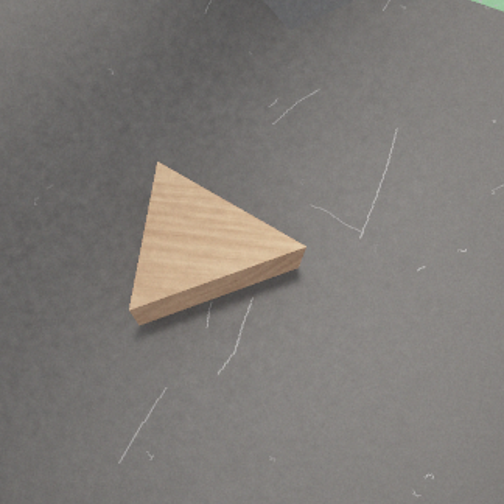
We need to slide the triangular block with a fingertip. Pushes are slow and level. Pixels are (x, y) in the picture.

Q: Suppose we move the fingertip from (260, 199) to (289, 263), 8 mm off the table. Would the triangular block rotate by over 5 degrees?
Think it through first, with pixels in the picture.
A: In the picture, it goes mostly down.
The center of mass is at (199, 247).
The push's line passes right of the center of mass.
Pushing down, right of the center of mass, turns it clockwise.
Answer: Yes
